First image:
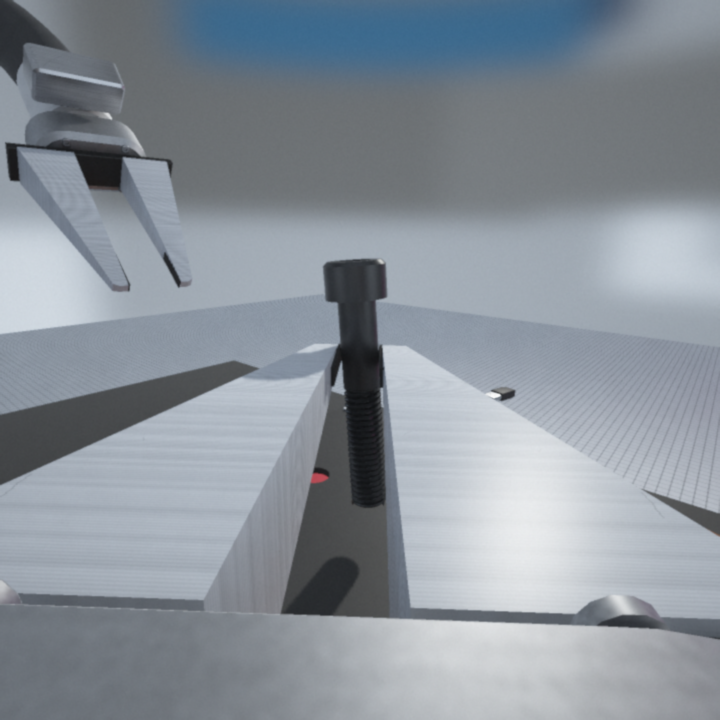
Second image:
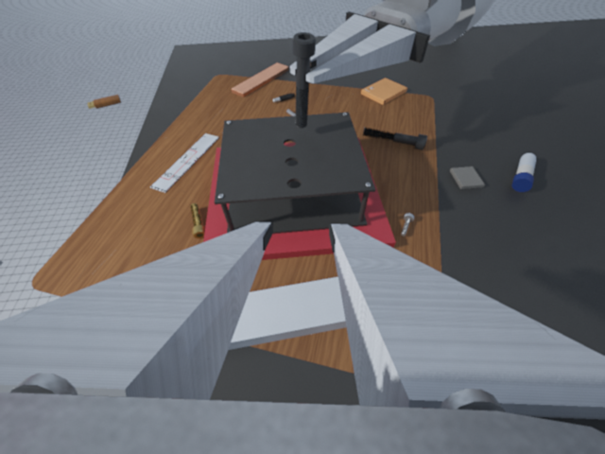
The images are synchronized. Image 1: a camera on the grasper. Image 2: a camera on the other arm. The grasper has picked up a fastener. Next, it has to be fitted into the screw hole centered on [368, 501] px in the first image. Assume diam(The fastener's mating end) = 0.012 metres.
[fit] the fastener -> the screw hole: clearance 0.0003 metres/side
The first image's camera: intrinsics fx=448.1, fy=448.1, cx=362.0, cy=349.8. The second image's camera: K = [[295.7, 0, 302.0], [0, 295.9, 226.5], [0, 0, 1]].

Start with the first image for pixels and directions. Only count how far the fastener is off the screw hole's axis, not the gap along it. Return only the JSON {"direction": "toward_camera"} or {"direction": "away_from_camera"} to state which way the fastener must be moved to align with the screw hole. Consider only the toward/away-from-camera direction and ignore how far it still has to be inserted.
{"direction": "away_from_camera"}

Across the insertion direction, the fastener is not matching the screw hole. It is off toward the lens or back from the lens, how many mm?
Toward the lens, 16.7 mm.

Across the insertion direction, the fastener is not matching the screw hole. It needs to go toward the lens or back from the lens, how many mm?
Back from the lens, 16.7 mm.

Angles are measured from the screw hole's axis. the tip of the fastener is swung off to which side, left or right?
right

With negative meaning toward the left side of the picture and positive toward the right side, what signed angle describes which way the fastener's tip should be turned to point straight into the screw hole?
-4°

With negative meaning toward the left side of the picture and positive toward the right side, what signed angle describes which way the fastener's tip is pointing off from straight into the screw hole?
+4°
